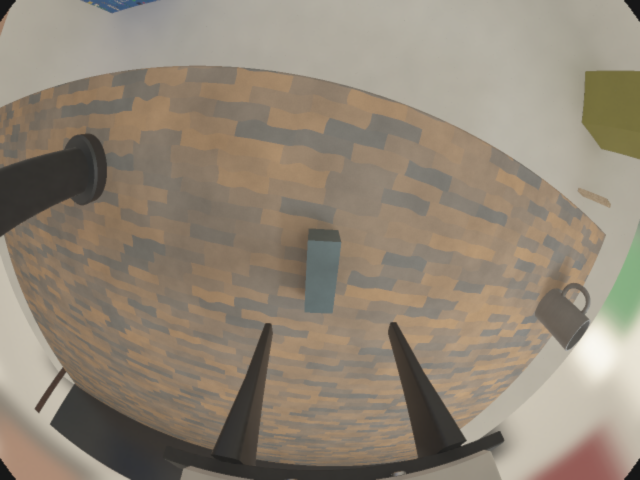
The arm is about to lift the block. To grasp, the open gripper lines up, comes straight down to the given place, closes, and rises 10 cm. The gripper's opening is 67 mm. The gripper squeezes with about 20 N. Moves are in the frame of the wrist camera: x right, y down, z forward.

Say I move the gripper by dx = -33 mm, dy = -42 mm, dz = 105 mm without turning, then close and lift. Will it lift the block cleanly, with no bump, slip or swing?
No

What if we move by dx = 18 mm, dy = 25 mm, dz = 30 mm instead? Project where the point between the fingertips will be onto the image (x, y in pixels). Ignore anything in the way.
(354, 345)

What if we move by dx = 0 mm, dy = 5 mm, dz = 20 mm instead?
(330, 326)

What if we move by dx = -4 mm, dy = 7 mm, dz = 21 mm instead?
(323, 328)

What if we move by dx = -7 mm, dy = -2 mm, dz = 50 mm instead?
(319, 304)
